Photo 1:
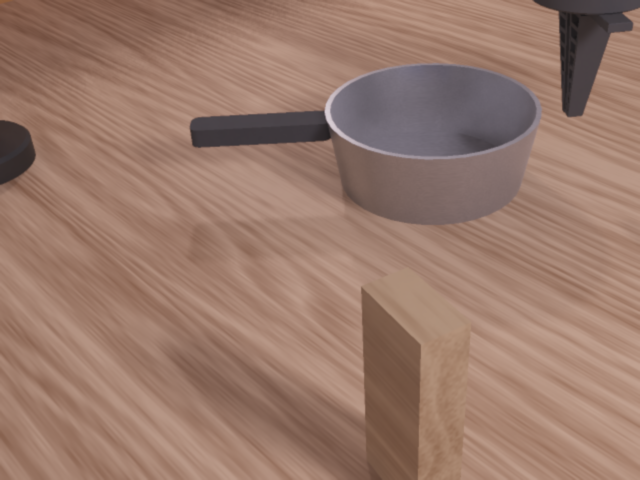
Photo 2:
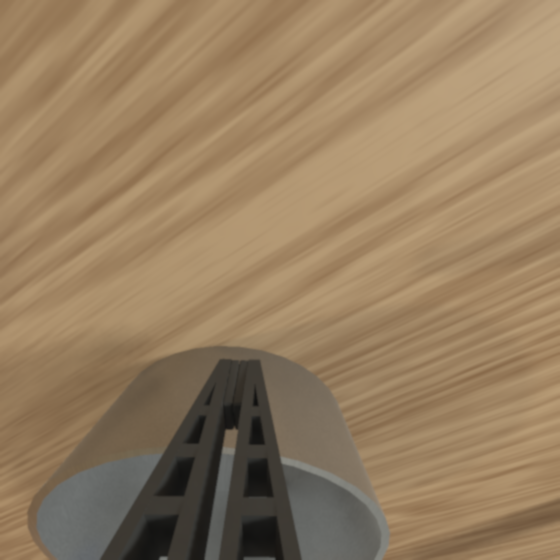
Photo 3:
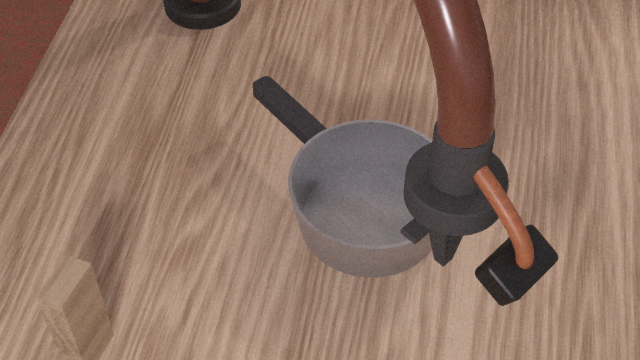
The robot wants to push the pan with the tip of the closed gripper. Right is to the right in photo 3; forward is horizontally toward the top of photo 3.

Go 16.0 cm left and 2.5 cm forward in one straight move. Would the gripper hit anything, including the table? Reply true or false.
true
